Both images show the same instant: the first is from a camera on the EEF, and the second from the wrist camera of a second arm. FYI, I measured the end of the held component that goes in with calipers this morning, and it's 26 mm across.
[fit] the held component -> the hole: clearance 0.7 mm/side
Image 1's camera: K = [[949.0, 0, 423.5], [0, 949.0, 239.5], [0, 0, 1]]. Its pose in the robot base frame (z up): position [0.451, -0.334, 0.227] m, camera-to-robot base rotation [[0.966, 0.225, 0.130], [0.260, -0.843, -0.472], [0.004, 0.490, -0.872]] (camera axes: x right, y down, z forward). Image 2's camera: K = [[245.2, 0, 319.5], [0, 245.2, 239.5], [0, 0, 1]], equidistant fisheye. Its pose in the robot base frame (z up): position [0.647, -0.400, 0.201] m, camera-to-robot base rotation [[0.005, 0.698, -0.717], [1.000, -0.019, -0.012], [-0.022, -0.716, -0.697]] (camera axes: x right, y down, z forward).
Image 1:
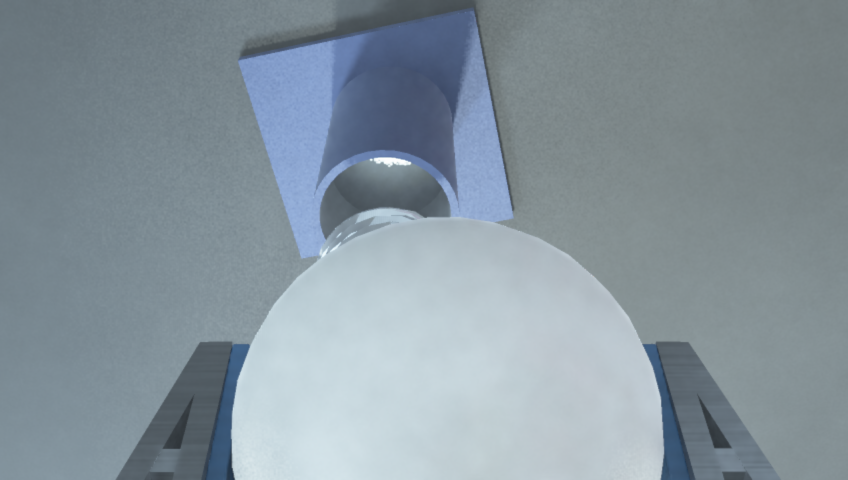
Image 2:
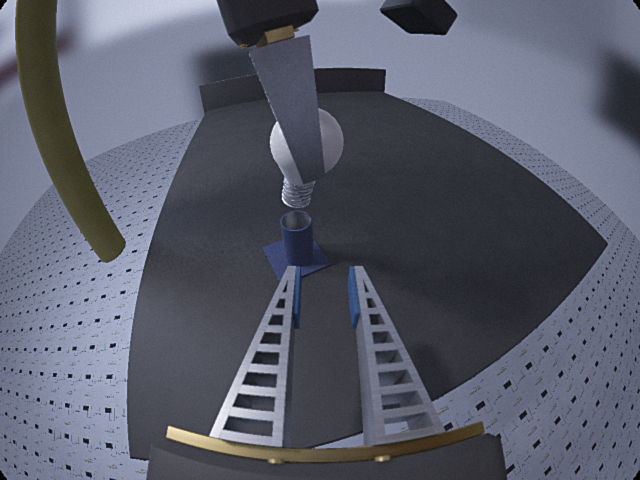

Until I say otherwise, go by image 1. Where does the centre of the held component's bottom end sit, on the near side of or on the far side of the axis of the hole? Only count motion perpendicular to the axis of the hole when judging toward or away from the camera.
near side
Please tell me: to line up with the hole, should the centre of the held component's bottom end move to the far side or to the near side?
far side
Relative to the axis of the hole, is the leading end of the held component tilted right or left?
left
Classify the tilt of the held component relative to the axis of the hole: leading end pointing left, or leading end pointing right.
left
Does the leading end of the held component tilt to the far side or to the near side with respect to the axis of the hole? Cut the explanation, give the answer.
far side
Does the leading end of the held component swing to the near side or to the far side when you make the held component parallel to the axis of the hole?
near side
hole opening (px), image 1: (385, 218)
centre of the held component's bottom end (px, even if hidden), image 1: (383, 271)
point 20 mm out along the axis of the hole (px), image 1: (382, 267)
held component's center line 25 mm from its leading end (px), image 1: (404, 325)
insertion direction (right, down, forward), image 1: [0.00, -0.49, 0.87]
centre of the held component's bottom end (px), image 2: (295, 199)
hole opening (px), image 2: (296, 220)
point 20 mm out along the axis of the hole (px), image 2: (294, 203)
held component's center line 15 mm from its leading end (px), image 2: (298, 186)
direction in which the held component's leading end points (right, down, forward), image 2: [-0.20, 0.61, 0.76]
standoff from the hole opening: 24 mm
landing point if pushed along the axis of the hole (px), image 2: (298, 220)
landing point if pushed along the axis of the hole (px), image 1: (387, 210)
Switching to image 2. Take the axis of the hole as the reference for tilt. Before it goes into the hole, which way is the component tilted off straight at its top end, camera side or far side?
Camera side
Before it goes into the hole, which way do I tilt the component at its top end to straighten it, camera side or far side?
Far side
